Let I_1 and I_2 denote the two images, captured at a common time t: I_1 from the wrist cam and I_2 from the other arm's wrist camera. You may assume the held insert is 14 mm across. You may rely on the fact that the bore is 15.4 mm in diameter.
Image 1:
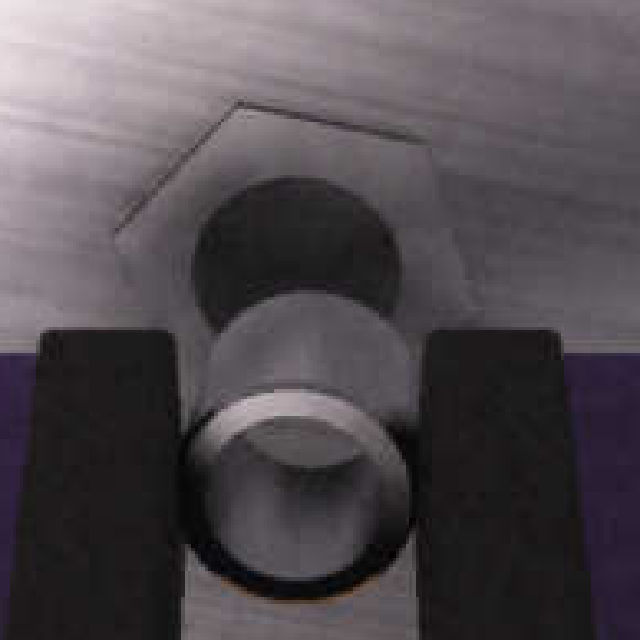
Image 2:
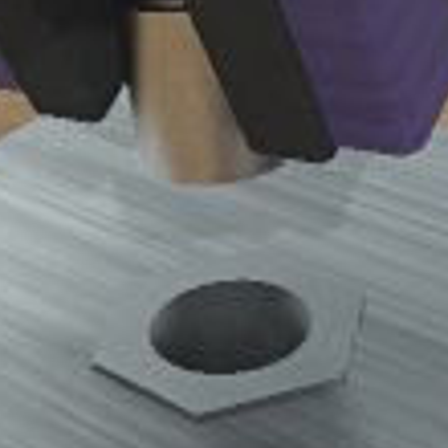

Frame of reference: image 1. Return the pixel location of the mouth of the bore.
(296, 275)
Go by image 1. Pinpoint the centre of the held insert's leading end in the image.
(310, 395)
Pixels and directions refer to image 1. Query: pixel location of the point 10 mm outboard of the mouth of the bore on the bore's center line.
(296, 335)
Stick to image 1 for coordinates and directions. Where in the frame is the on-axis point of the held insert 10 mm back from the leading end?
(300, 458)
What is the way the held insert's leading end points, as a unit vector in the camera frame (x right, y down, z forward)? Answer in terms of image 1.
[0.07, -0.34, 0.94]
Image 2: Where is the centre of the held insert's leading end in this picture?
(217, 153)
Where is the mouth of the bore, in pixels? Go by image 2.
(229, 325)
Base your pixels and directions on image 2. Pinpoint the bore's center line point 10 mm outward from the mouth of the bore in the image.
(218, 235)
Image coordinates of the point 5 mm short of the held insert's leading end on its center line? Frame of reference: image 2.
(211, 100)
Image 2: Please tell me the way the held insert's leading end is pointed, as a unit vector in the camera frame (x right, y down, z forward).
[0.16, 0.90, 0.41]
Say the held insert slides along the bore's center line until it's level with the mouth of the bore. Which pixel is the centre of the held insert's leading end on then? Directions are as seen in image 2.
(238, 327)
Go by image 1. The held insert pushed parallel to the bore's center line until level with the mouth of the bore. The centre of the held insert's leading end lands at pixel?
(309, 275)
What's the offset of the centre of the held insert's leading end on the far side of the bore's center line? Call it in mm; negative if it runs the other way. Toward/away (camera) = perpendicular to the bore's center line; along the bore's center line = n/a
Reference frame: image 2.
-0.6
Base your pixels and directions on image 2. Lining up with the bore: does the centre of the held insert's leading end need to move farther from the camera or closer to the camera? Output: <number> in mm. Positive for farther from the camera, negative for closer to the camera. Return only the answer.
0.6
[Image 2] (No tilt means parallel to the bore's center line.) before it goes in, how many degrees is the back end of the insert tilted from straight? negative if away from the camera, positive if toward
-7°
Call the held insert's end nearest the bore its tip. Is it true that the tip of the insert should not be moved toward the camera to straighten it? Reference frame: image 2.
Yes
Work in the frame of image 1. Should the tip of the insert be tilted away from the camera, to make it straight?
No
